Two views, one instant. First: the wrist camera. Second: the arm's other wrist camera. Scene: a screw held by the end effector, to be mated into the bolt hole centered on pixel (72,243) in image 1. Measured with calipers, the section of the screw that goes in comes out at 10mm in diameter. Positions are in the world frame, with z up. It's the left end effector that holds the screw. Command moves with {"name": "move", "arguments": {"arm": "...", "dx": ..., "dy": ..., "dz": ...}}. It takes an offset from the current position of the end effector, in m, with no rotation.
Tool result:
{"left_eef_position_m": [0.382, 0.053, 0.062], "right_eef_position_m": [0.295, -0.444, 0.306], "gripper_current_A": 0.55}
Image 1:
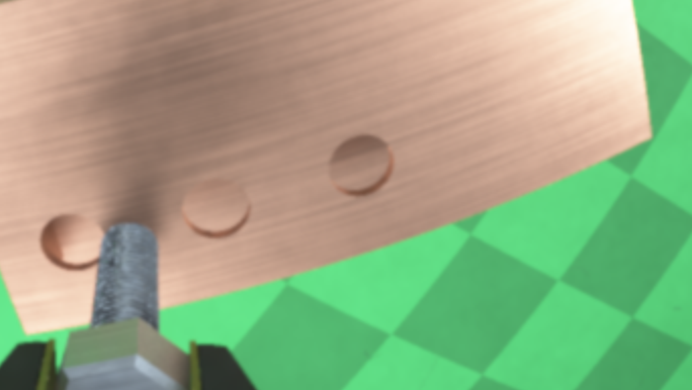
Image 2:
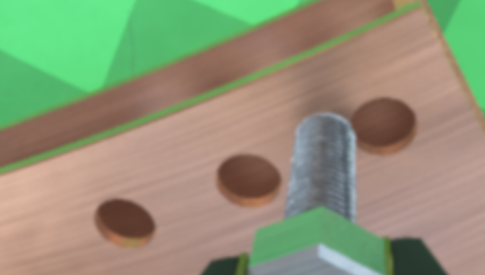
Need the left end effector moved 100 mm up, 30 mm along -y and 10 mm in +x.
{"name": "move", "arguments": {"arm": "left", "dx": 0.010, "dy": -0.030, "dz": 0.100}}
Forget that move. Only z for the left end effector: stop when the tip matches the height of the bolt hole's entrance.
{"name": "move", "arguments": {"arm": "left", "dx": 0.000, "dy": 0.000, "dz": 0.000}}
